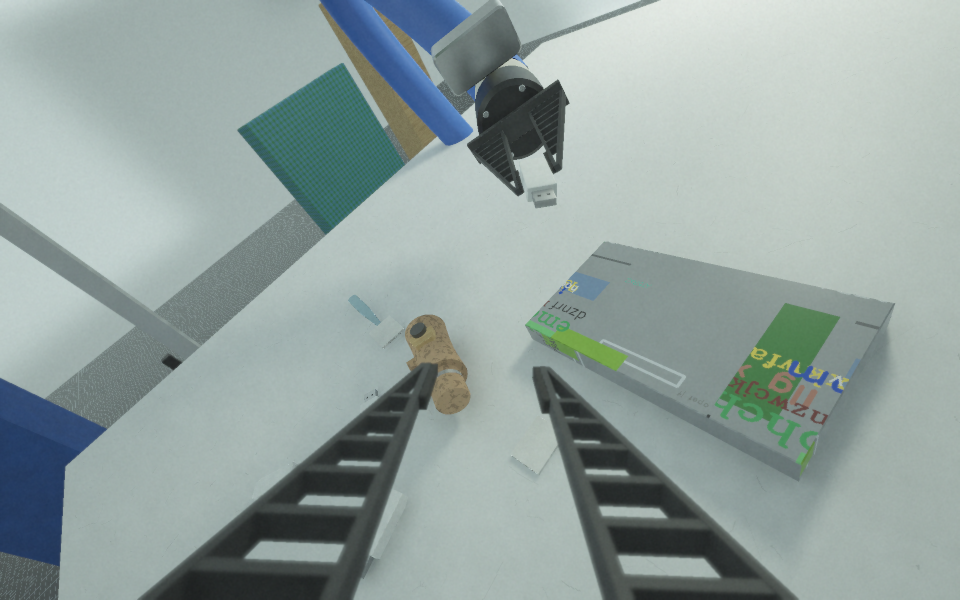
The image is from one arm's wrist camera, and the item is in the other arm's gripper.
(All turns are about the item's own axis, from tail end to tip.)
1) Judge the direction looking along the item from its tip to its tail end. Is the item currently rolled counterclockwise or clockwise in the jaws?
clockwise

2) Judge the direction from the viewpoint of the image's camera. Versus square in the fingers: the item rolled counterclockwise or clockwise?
clockwise
